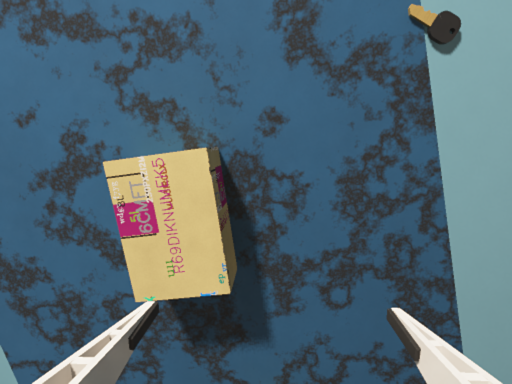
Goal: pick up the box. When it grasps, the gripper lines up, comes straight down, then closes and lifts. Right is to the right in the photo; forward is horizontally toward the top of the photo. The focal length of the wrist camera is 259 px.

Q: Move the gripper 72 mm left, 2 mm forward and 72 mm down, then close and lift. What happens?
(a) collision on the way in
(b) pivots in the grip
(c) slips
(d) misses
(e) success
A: d

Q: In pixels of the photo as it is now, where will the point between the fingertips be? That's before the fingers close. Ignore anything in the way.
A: (160, 234)

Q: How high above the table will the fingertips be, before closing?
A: 49 mm

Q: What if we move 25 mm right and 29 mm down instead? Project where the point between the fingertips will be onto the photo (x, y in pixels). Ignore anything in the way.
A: (321, 273)
